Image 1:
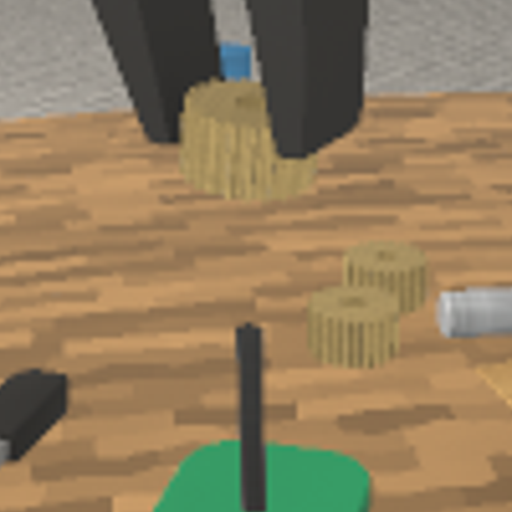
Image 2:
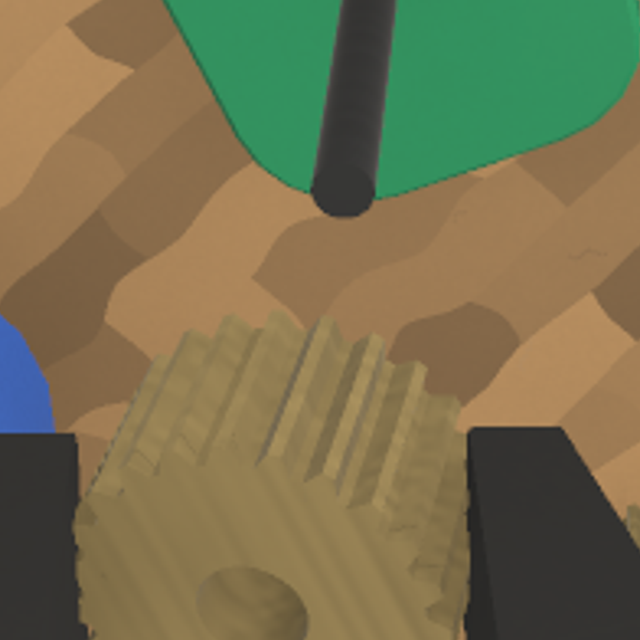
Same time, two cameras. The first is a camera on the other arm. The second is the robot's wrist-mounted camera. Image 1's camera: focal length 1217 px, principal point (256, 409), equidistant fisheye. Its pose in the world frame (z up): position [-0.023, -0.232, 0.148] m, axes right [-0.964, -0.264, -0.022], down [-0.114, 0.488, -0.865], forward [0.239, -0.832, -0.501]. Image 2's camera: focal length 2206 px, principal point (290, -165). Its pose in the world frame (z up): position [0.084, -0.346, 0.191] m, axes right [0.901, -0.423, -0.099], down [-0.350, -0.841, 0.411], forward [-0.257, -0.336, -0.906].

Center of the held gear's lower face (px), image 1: (247, 172)
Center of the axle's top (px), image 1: (249, 329)
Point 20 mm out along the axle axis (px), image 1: (246, 230)
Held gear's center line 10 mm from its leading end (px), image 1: (252, 120)
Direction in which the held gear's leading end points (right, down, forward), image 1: [-0.09, 0.81, 0.58]
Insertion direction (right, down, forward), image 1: [0.02, 0.87, 0.50]
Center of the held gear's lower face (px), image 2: (306, 466)
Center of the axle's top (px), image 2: (342, 191)
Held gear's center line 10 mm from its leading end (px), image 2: (266, 573)
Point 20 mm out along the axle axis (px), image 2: (320, 353)
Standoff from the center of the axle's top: 30.8 mm
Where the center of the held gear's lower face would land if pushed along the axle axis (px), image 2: (343, 199)
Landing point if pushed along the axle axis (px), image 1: (251, 328)
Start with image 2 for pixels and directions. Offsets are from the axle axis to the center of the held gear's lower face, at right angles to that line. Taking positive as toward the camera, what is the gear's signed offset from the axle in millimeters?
-0.7 mm
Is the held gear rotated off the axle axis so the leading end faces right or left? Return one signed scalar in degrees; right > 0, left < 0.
9
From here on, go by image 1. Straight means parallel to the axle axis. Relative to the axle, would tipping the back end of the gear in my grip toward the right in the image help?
No
